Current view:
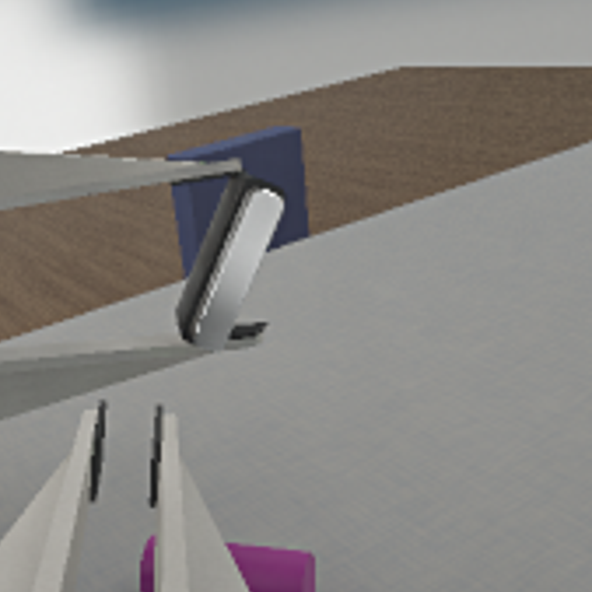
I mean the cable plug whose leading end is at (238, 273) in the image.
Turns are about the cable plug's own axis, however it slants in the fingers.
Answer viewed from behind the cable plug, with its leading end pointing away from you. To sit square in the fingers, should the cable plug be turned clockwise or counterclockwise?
clockwise
